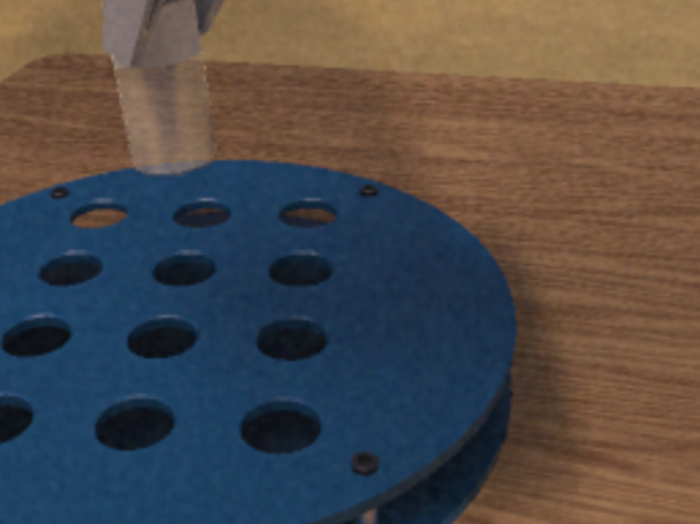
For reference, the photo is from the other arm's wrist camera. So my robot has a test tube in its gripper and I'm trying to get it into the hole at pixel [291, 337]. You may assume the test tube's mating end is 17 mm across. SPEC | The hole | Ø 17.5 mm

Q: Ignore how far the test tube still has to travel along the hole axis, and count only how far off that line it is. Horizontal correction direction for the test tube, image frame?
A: right
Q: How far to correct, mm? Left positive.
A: -22.1 mm
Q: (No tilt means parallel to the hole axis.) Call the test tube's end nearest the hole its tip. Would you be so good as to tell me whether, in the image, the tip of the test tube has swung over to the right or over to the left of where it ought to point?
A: It has swung 4° over to the right.
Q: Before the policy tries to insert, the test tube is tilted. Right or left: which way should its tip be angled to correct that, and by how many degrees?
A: Left, 4 degrees
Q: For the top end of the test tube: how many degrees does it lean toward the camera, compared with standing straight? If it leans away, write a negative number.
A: -5°
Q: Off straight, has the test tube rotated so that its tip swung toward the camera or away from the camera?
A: Toward the camera
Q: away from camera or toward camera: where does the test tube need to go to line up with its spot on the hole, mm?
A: away from camera, 17.9 mm
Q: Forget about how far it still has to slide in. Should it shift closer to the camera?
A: No
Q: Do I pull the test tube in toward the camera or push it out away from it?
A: Push it out away from the camera, 17.9 mm.
